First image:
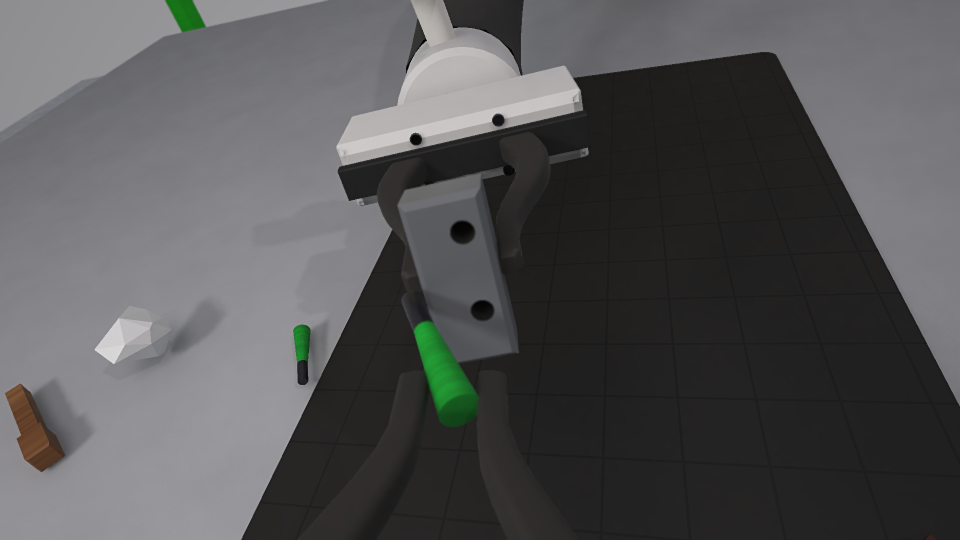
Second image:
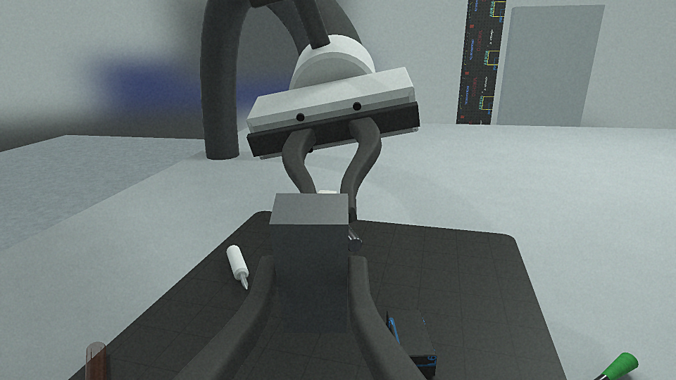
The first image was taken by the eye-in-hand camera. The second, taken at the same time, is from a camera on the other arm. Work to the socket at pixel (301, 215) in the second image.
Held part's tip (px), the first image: [411, 298]
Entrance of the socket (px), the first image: [462, 232]
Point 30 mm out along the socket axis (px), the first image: [456, 281]
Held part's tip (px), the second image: [355, 245]
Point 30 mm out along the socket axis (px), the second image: [307, 165]
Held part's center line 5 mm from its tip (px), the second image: [350, 239]
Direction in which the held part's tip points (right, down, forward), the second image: [0.30, 0.32, -0.90]
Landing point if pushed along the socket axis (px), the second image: [355, 248]
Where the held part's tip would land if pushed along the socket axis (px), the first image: [411, 295]

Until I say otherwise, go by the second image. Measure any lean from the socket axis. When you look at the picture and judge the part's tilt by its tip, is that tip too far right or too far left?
The tip is too far right.

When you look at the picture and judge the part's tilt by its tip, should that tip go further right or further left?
The tip should go further left.

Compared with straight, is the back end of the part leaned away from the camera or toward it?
Away from the camera

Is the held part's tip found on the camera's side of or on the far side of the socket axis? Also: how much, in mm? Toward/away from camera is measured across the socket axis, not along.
13.8 mm to the far side

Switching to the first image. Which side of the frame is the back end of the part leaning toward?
Right

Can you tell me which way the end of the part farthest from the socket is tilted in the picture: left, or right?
Right
